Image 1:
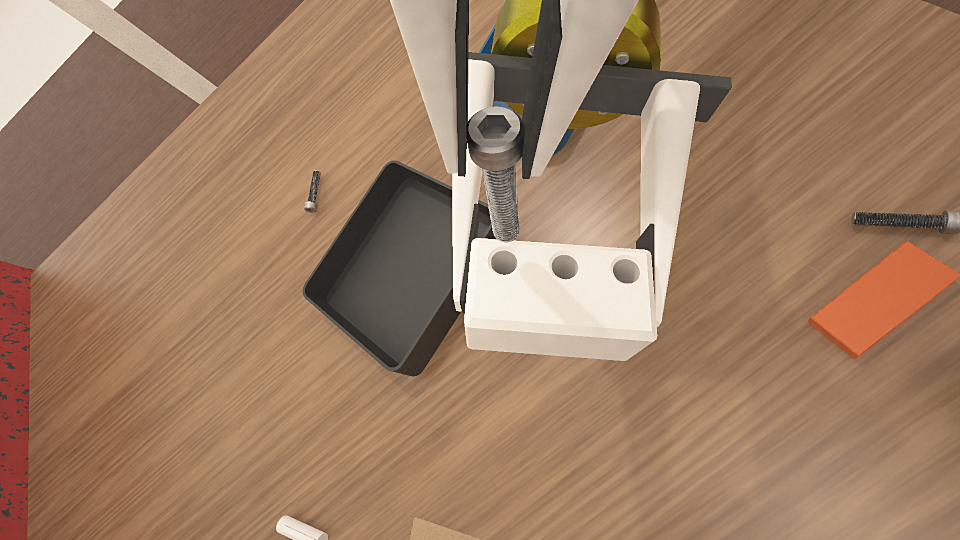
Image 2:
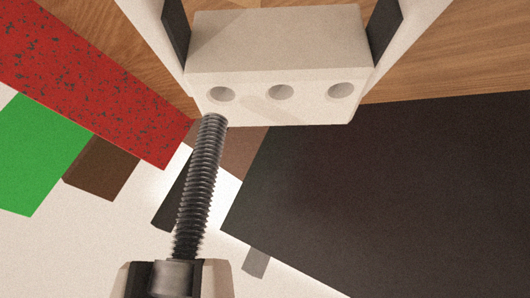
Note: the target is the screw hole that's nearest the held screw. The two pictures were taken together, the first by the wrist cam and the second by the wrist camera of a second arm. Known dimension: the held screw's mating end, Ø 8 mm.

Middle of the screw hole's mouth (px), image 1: [504, 261]
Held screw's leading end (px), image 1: [506, 231]
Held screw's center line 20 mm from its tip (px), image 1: [501, 194]
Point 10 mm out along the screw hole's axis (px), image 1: [505, 247]
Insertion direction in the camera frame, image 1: [0.00, 0.39, 0.92]
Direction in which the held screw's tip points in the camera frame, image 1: [0.11, 0.40, 0.91]
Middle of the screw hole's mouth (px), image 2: [222, 96]
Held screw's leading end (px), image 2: [215, 119]
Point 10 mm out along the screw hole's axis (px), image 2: [220, 122]
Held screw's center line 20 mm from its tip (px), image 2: [200, 184]
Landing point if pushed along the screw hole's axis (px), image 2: [218, 87]
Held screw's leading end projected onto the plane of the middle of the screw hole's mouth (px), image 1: [504, 248]

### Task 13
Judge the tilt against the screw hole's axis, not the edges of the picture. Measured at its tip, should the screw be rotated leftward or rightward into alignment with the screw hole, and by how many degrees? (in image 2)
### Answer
Leftward, 6°

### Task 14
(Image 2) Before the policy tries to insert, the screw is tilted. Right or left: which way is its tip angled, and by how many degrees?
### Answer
Right, 6 degrees

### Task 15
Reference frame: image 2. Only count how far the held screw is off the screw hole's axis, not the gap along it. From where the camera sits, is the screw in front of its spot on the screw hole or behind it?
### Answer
in front

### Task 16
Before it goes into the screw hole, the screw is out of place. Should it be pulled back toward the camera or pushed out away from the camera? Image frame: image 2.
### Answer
Pushed out

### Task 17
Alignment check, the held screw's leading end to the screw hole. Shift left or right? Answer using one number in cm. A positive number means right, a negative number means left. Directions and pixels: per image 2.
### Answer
0.14

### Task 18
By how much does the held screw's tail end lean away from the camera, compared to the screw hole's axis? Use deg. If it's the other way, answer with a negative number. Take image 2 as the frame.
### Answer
1
